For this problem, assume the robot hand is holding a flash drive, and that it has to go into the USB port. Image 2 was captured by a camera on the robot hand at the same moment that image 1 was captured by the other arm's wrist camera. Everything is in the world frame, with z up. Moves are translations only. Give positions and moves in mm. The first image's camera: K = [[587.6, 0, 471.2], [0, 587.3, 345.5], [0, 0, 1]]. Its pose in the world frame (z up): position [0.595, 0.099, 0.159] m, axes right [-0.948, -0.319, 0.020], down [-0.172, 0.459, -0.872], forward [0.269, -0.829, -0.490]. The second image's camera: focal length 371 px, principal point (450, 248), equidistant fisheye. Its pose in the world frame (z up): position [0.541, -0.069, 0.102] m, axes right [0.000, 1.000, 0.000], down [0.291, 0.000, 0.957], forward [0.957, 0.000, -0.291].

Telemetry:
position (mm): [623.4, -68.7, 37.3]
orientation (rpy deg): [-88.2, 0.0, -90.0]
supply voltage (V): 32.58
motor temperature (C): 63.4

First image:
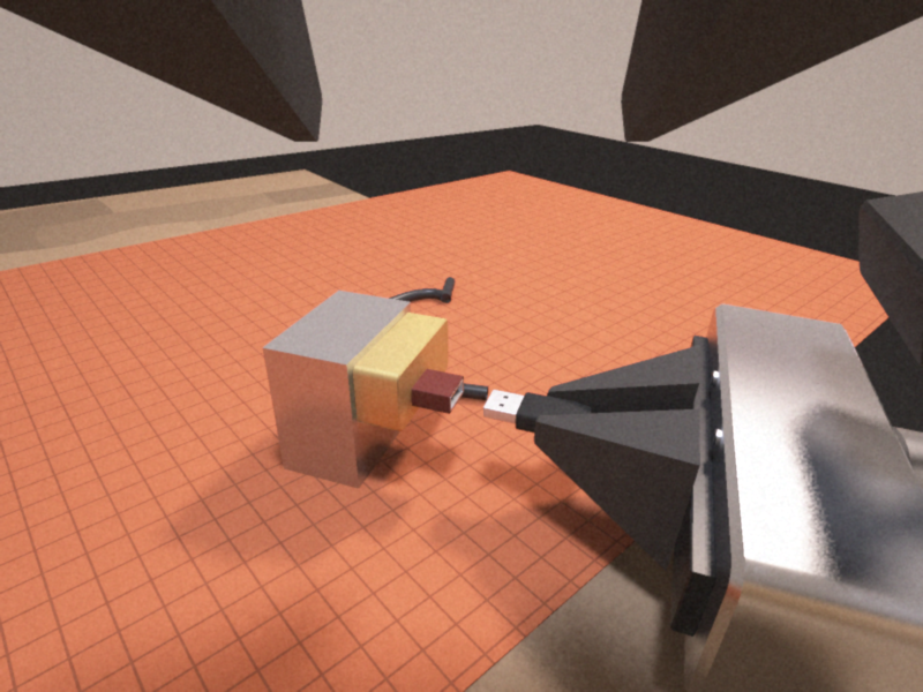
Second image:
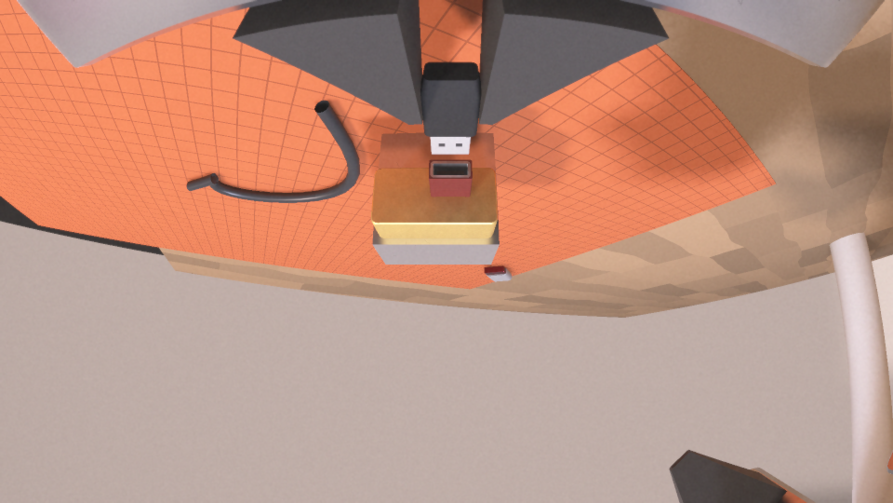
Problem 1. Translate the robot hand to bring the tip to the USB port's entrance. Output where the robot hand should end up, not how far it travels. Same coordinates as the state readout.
[635.4, -68.6, 38.3]
